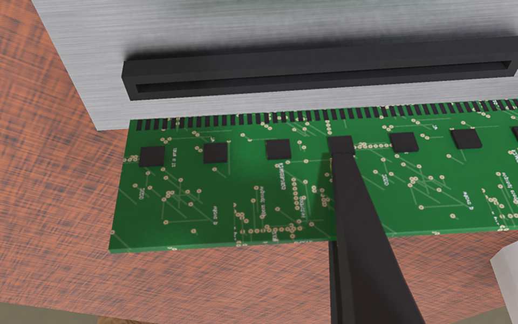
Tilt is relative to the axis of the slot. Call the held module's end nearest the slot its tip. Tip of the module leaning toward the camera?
No
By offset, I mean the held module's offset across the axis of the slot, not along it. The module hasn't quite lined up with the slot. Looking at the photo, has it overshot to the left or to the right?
It has overshot to the right.
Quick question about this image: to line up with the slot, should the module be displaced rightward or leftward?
It should be displaced leftward.
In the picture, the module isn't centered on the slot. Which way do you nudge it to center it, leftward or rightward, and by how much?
Leftward, 1.5 mm
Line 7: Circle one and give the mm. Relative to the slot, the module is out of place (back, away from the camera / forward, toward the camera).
Forward, toward the camera, 3.8 mm
